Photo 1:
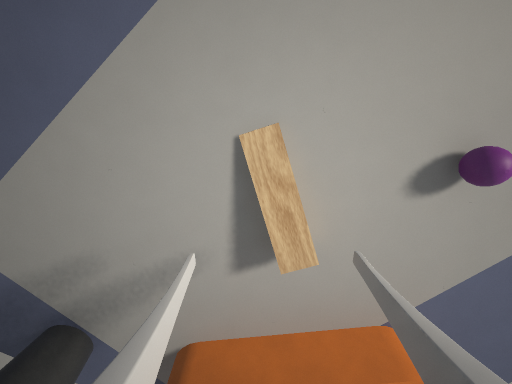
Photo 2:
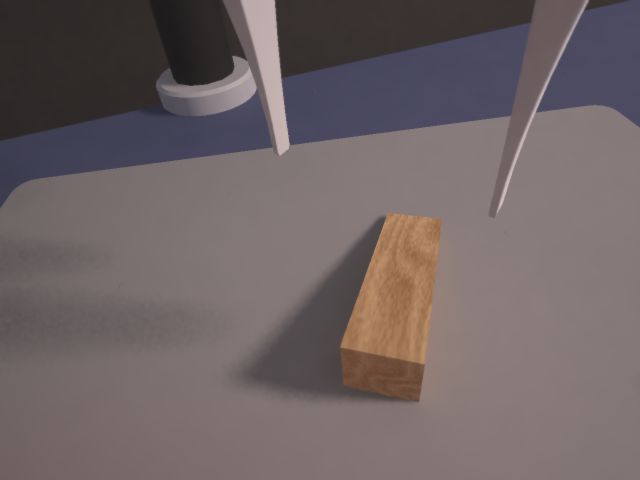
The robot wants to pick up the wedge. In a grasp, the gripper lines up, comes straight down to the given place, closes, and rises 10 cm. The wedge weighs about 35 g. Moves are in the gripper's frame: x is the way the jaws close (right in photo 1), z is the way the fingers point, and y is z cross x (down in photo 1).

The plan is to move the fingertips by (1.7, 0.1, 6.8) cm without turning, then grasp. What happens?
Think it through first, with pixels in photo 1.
Open fingertips: (236, 208) and (339, 207)
Their height above the table: 0.5 cm
Way in: clear.
The fingers overlap it by 1.6 cm from their tips.
Width at the pads: 3.3 cm
Once gripped, the pads press on it about 15° from head-on.
Weight: about 35 g
Center of mass: (283, 215), 0.4 cm horizontally from the middle of where it's gripped
The pads can hold that.
Answer: It's held firmly, and lifts cleanly.

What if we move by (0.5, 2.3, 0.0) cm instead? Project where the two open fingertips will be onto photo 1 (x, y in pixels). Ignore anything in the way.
(208, 291) and (357, 289)

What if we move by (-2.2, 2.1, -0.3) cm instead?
(158, 293) and (311, 291)

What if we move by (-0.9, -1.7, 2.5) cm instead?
(188, 212) and (327, 210)

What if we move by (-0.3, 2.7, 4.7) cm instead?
(210, 250) and (320, 249)
